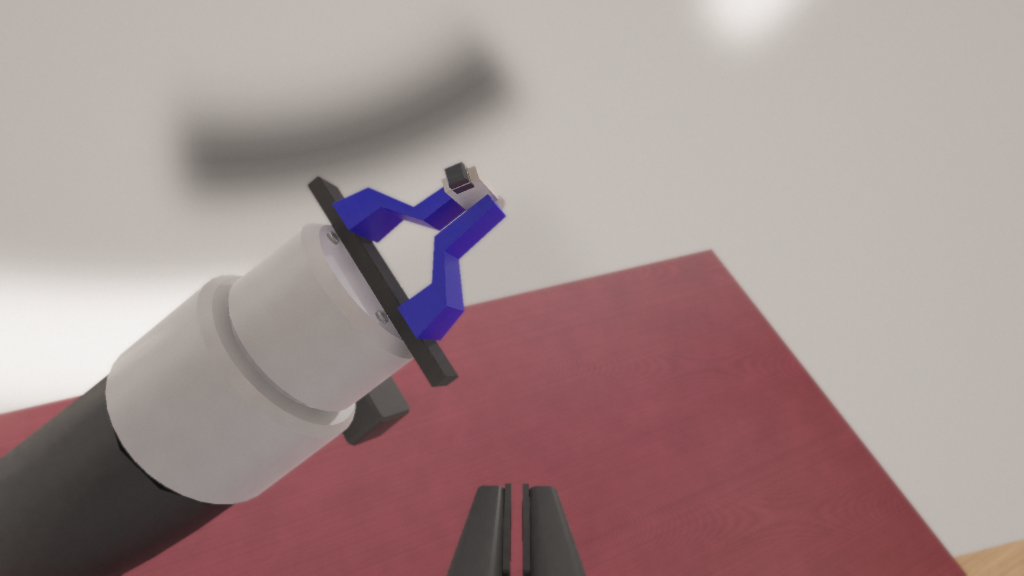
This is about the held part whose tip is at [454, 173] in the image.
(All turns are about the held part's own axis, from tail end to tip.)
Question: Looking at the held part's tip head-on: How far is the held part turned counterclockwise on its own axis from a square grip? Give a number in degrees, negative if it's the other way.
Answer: -17.5
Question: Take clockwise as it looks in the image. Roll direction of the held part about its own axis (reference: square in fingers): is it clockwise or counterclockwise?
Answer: Clockwise
